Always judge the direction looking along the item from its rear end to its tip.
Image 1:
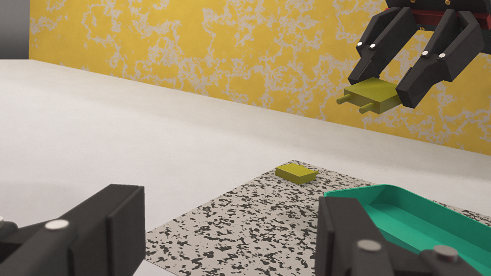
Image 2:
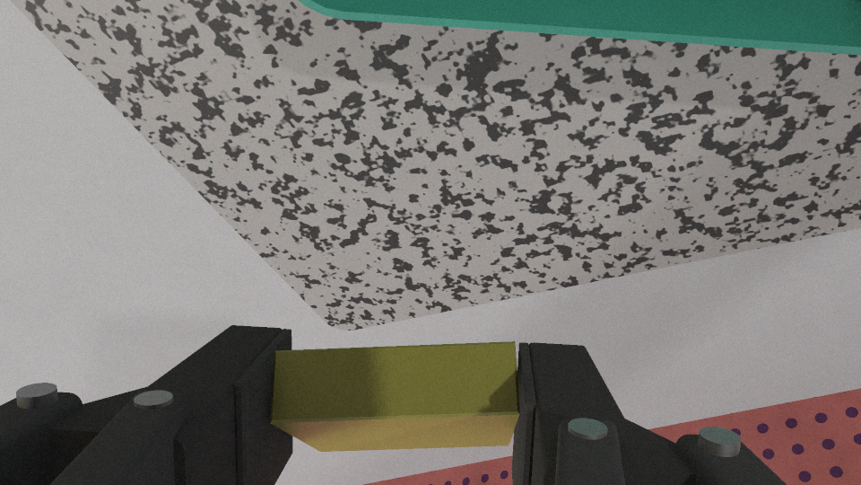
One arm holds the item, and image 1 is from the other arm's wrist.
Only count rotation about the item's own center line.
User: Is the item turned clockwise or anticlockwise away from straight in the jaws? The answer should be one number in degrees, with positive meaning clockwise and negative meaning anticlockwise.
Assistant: -5.7
